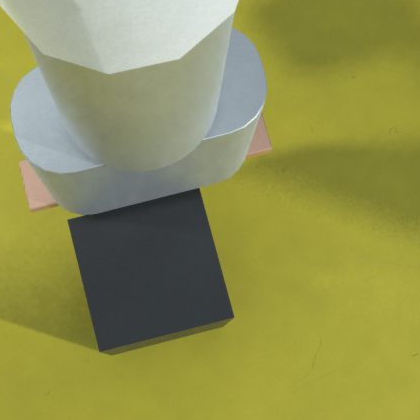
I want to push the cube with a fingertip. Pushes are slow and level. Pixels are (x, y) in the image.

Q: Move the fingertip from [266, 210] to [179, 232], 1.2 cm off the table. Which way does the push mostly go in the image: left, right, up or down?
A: left

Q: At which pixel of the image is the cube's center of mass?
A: [151, 277]

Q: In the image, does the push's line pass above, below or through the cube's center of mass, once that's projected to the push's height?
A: Above it

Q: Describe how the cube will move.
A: It slides, and turns counterclockwise by about 20° (seen from above).
